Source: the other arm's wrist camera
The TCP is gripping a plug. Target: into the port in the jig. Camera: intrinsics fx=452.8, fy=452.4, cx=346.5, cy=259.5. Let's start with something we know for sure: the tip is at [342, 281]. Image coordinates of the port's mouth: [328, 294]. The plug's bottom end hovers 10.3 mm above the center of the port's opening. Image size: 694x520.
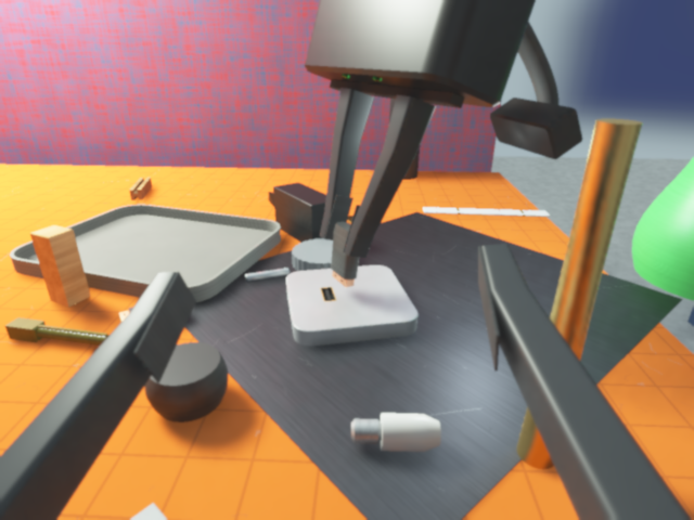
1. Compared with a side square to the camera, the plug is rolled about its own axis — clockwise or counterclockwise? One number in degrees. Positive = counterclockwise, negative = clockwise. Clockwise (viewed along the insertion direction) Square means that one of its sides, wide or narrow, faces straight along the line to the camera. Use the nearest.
+34
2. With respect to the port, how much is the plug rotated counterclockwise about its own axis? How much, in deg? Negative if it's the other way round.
+21
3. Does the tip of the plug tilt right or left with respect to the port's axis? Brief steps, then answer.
Tip at [342, 281]
30 mm back along its center line: [346, 241]
If it were straight, that would be at [342, 241]
The difference has a component of 3.9 px right
At about 1.47 px/mm, that's 3.9 / 1.47 = 2.7 mm
Its rear end leans asin(2.7 / 30) = 5° that way, so its tip points left
Answer: Left
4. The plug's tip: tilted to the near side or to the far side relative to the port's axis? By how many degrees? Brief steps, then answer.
If it were straight, the plug would be seen about 63° from end-on
It's seen about 64° from end-on
Its rear end leans 64 - 63 = 1° to the far side, so its tip points to the near side
Answer: Near side, 1°
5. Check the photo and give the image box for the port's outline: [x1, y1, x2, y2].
[320, 287, 336, 301]
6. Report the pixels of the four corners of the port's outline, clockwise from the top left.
[320, 287], [331, 287], [336, 300], [324, 301]
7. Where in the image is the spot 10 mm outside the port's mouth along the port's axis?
[328, 281]
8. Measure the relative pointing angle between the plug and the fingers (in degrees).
13°
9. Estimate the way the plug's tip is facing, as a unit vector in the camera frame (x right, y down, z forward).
[-0.09, 0.91, 0.39]
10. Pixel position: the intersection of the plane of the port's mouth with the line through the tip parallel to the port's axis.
[342, 293]
